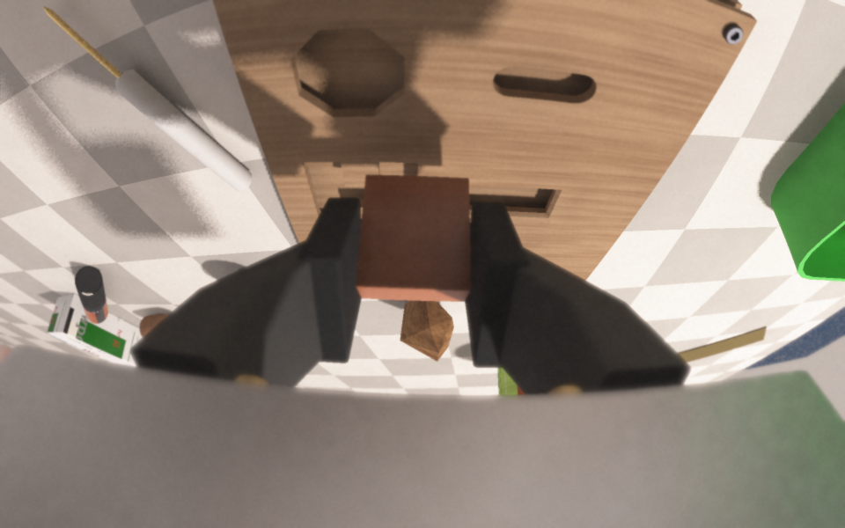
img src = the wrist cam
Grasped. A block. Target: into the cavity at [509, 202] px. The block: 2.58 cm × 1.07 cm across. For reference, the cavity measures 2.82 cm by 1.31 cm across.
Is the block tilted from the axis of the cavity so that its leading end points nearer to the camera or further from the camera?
Nearer
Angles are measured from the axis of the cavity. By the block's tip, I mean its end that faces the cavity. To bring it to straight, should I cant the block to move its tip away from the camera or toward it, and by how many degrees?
Tip away from the camera, 10°
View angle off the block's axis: 61 degrees
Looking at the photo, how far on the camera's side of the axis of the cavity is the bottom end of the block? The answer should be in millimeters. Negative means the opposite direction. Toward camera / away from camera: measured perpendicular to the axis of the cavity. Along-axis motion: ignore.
23.6
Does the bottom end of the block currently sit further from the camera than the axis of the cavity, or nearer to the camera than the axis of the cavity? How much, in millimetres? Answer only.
Nearer, 23.6 mm
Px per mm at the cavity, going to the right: 3.1
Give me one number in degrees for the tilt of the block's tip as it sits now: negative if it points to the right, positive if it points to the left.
-2°
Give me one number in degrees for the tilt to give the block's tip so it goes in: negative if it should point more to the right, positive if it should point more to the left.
+2°
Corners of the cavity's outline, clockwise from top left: (468, 187), (557, 192), (546, 216), (463, 212)
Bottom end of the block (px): (417, 185)
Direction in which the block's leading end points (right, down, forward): [0.03, -0.95, 0.32]
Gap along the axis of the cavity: 10.6 mm
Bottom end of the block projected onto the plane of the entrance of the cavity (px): (417, 156)
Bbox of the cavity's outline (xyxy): [463, 187, 557, 216]
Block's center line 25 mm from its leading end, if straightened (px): (414, 271)
